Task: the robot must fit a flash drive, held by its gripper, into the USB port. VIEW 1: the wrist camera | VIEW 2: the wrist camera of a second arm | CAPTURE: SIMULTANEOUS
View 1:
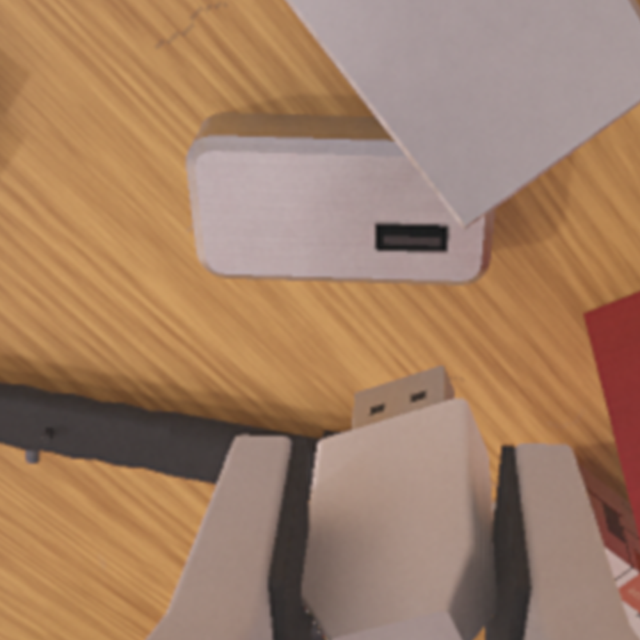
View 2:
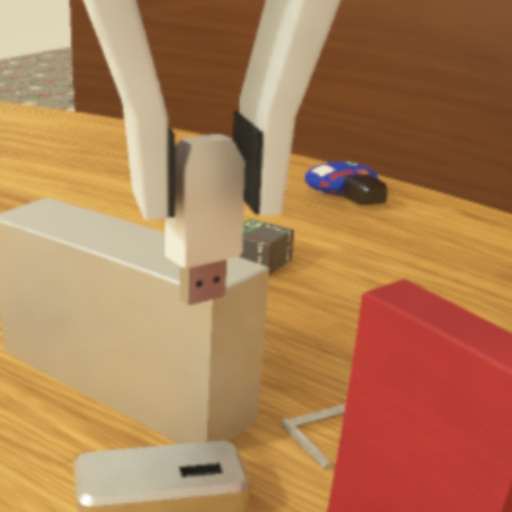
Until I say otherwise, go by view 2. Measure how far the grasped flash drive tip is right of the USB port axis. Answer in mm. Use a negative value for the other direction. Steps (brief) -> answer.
Tip at (202, 298), USB port at (201, 470)
Gap along the axis ≈ 54.6 mm
Pushed straight in, it lands at (197, 462)
Its miss has a component of 4.5 px left
Scale that way ≈ 3.33 px/mm
Offset = 4.5 / 3.33 = 1.4 mm
Answer: -1.4
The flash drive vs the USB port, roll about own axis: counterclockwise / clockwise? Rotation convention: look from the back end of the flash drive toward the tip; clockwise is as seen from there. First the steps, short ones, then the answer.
Across its tip, its midline runs from (183, 303) to (221, 293)
Matched to the USB port, that would run from (180, 299) to (224, 296)
So it's rolled about 22° counterclockwise
Answer: counterclockwise
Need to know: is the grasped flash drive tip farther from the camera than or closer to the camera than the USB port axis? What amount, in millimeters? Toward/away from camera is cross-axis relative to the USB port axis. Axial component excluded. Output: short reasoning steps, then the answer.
View 2: tip at (202, 298), USB port at (201, 470)
View 1: tip at (404, 392), USB port at (411, 237)
Let g be the gap along the axis, d the offset away from view 2's camera, and s the offset to the right in view 2
s ≈ -1.3 mm
In view 2 it looks 45.1 mm out along the axis: 0.78 g + 0.62 d = 45.1
In view 1 it looks 18.7 mm out along the axis: 0.41 g - 0.89 d + 0.2 s = 18.7
Solving: g = 54.7 mm, d = 3.9 mm
Answer: 3.9 mm farther
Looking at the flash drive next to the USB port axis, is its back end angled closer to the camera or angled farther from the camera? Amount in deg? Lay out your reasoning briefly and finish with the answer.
If it were straight, the flash drive would be seen about 64° from end-on
It's seen about 64° from end-on
Its back end leans 64 - 64 = 0°
Answer: 0 deg
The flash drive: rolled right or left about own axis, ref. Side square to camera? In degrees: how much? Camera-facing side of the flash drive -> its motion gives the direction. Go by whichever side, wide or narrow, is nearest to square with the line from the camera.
34 deg right
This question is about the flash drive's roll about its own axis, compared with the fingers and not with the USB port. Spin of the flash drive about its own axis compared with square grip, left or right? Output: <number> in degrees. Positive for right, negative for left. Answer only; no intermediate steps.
22
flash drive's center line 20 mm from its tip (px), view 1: (402, 490)
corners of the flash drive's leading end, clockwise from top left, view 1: (354, 391), (444, 363), (455, 392), (367, 419)
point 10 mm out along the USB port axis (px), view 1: (411, 264)
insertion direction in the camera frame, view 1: [0.01, -0.65, 0.76]
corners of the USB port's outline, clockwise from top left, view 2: (178, 466), (220, 463), (223, 473), (181, 477)
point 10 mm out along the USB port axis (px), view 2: (202, 443)
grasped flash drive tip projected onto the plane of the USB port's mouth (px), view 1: (409, 214)
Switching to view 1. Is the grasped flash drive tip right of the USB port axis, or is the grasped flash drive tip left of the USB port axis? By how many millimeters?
0.5 mm left
